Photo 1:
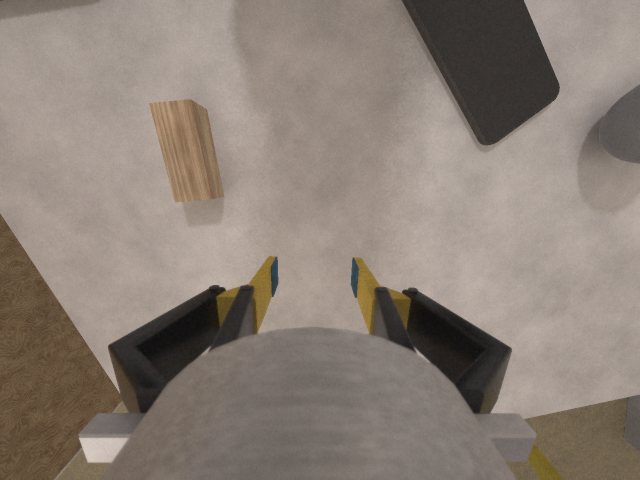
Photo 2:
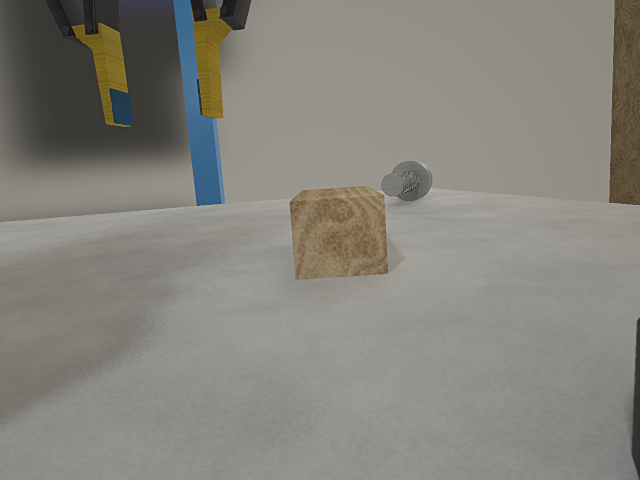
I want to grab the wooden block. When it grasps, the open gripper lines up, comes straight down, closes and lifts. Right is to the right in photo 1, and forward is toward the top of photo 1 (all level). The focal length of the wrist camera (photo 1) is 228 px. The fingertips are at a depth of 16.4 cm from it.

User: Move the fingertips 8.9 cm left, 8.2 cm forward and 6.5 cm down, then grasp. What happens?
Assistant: A finger hits the wooden block on the way in.

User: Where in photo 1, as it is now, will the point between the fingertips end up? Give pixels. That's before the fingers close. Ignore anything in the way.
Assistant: (215, 157)

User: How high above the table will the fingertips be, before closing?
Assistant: 0.8 cm

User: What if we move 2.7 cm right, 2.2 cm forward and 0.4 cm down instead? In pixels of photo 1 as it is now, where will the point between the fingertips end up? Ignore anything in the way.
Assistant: (352, 239)
